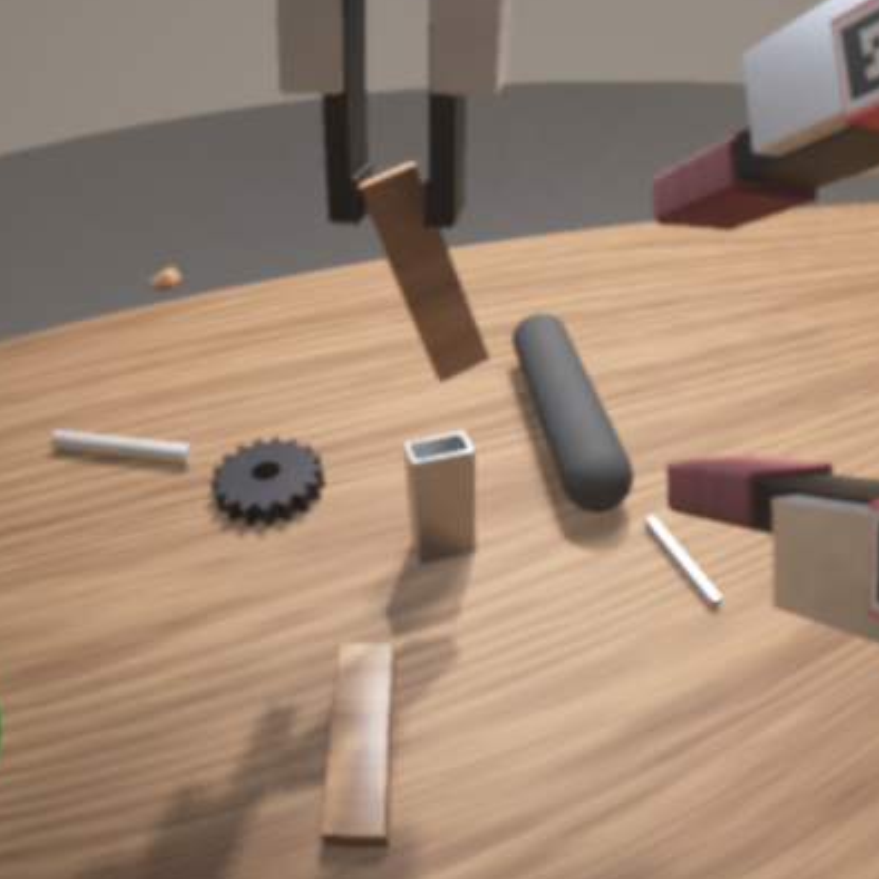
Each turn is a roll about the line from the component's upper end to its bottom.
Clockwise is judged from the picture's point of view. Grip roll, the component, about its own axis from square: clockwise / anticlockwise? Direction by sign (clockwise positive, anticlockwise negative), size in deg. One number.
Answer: -28

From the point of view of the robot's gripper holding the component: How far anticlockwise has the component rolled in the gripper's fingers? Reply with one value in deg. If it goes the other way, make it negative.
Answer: 28
